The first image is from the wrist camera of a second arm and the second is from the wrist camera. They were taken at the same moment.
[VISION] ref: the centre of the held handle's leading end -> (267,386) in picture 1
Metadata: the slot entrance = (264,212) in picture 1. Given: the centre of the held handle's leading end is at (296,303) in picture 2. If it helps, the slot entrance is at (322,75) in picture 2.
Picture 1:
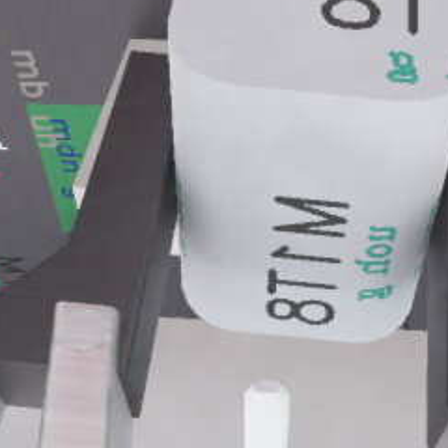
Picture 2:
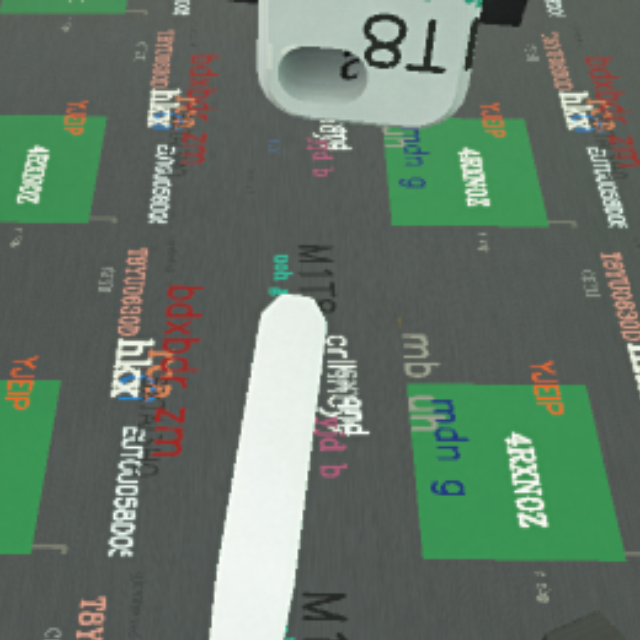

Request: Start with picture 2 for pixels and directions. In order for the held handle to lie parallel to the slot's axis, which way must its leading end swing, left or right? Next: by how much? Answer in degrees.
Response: 1° right
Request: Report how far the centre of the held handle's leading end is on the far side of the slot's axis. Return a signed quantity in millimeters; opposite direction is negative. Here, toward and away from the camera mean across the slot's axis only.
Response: -3.1
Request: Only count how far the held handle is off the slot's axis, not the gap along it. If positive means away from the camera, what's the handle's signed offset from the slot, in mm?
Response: -3.1 mm
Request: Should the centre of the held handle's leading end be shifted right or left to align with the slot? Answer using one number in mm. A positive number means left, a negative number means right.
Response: 2.1
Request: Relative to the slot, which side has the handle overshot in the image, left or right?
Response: Right
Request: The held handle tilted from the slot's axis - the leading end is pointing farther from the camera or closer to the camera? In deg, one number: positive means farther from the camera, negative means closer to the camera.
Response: 4
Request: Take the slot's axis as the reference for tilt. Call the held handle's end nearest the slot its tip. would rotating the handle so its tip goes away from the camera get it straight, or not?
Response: no
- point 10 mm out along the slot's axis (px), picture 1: (263,246)
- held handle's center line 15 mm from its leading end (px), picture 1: (266,423)
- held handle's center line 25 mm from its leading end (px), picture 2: (277,431)
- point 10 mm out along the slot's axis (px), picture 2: (315,113)
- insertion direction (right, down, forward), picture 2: [0.14, -0.83, 0.54]
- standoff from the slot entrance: 55.8 mm
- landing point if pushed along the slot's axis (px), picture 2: (338,61)
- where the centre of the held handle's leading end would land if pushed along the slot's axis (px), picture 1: (277,228)
